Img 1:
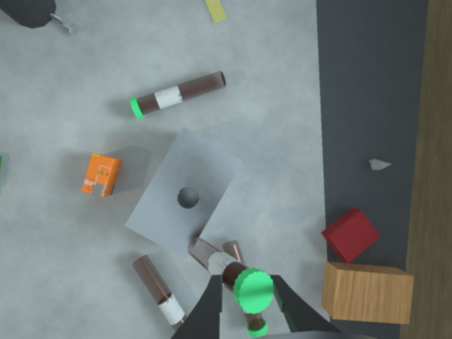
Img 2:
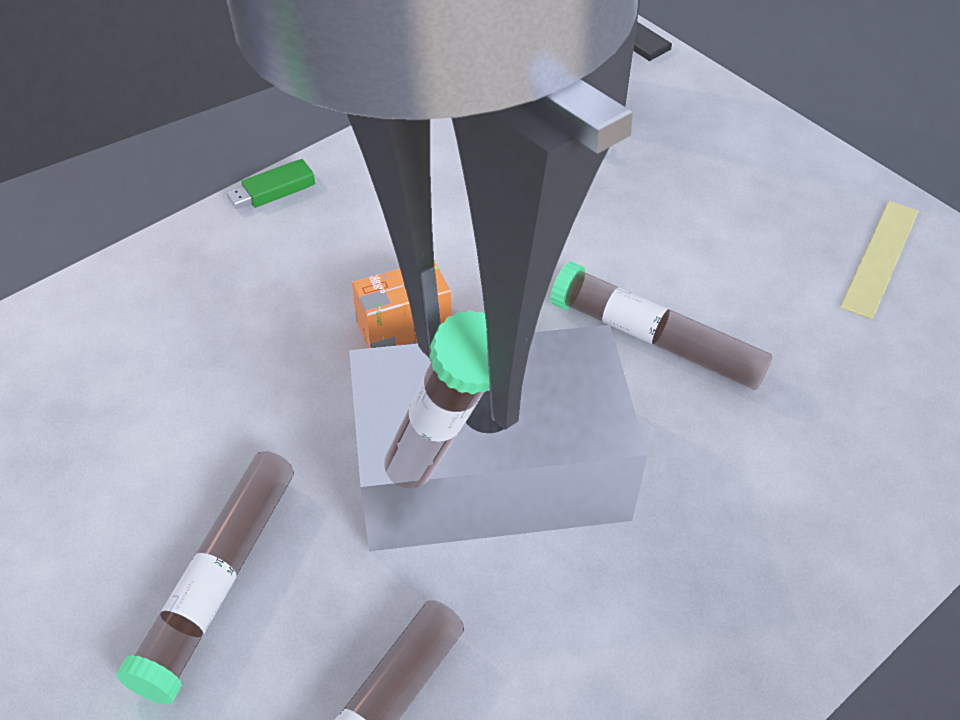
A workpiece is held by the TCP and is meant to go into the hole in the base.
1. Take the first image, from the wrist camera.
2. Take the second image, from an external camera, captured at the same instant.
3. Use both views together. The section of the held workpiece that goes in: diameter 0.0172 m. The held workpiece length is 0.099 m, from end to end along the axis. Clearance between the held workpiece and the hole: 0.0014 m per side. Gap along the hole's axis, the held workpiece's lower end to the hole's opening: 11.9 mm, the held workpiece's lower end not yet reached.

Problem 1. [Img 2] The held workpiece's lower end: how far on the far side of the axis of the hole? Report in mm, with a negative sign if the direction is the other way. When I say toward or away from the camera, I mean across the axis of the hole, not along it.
-31.4
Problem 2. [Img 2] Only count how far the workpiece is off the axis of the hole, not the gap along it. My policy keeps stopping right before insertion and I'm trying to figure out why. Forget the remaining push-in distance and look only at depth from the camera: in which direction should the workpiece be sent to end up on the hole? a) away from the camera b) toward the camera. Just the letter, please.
a
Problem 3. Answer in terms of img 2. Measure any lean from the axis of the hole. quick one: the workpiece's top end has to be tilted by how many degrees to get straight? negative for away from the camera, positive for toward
-15°
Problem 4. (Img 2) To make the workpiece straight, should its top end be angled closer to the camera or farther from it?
It should be angled farther from the camera.
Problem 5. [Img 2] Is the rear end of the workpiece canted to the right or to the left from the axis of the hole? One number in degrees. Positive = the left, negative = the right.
-12
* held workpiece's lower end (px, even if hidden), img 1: (196, 247)
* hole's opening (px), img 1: (187, 197)
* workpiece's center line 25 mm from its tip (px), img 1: (206, 254)
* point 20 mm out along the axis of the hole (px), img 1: (186, 200)
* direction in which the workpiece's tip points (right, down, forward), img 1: [-0.41, 0.03, 0.91]
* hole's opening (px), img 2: (488, 411)
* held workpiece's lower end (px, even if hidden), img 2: (408, 465)
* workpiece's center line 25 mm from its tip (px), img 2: (421, 441)
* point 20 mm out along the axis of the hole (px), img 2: (489, 378)
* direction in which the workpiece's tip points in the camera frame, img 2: [-0.23, 0.40, 0.88]
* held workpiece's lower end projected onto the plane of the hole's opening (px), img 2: (409, 484)
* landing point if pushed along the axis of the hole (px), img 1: (196, 243)
